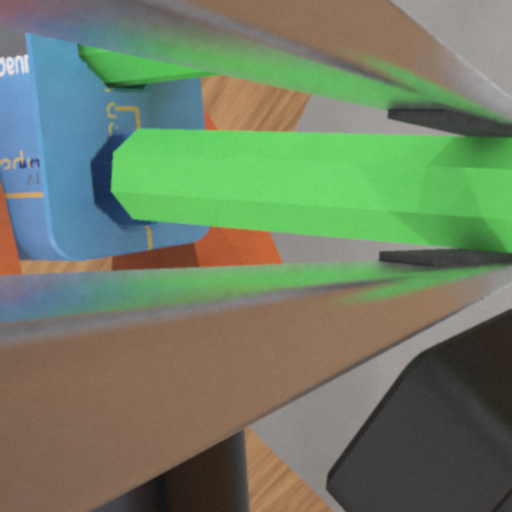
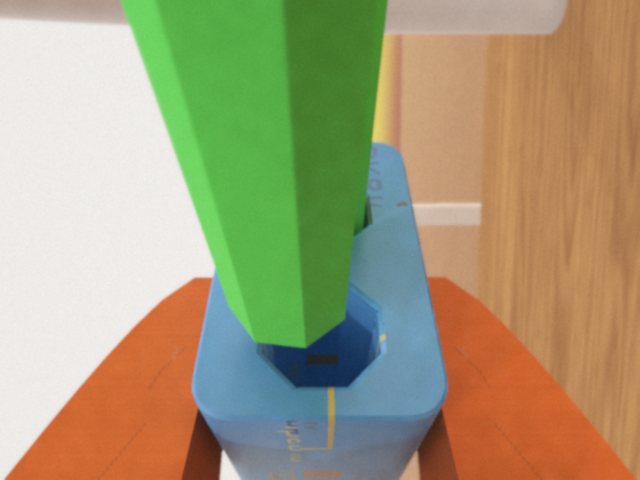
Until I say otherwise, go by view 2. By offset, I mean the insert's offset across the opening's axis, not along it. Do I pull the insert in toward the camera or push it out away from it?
Pull it in toward the camera, 1.3 mm.

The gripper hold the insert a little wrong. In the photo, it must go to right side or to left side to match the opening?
Right side

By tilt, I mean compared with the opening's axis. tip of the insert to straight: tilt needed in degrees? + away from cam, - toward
-4°

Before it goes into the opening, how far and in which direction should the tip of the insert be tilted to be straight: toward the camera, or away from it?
4° toward the camera
